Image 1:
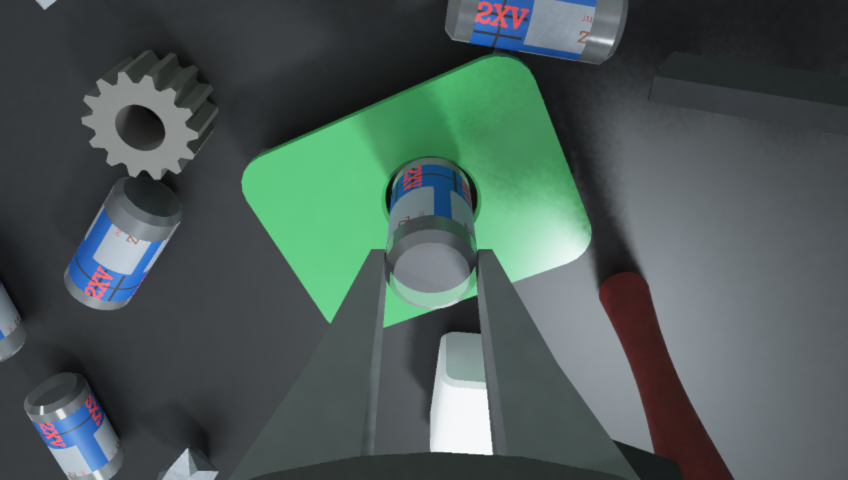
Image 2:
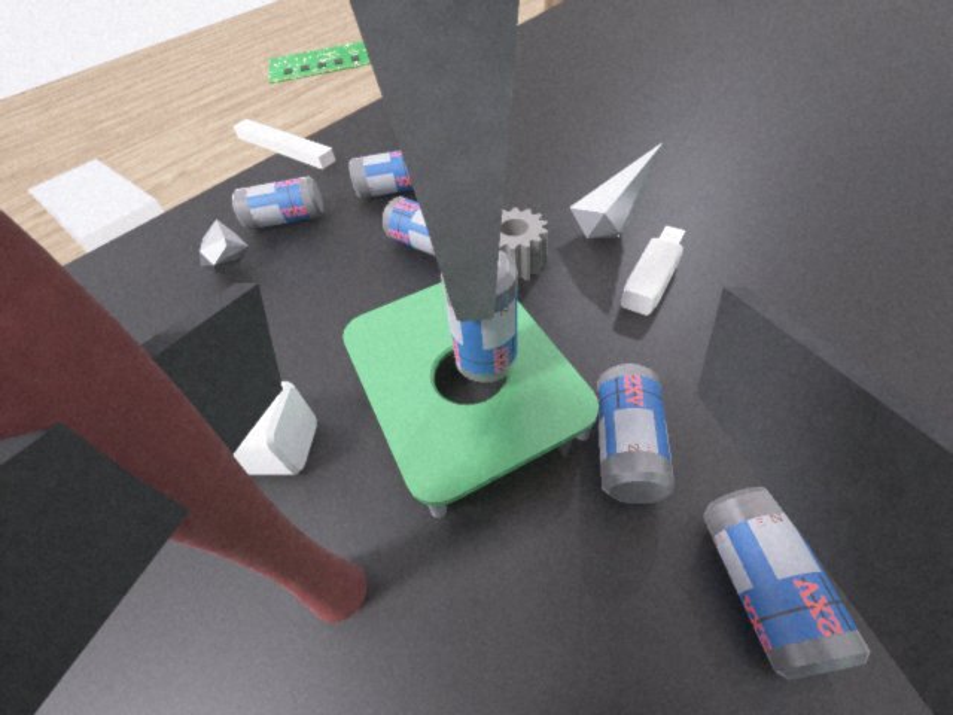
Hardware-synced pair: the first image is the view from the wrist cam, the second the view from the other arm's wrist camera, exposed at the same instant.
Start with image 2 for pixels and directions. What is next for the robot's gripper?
Move the gripped can 6.2 mm left. Then slide it straight in.
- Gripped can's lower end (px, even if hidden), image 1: [430, 190]
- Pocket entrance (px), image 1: [431, 202]
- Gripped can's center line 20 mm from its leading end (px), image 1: [431, 227]
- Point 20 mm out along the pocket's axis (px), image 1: [430, 240]
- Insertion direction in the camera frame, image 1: [0.02, -0.53, 0.85]
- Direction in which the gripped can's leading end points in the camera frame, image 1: [0.00, -0.51, 0.86]
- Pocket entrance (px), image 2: [469, 371]
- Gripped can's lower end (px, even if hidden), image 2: [486, 360]
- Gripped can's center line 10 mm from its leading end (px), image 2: [485, 341]
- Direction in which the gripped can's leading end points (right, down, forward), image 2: [0.06, 0.60, 0.80]
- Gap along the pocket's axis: 5.0 mm
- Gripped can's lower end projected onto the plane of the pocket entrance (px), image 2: [487, 369]
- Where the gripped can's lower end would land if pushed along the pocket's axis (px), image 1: [431, 181]
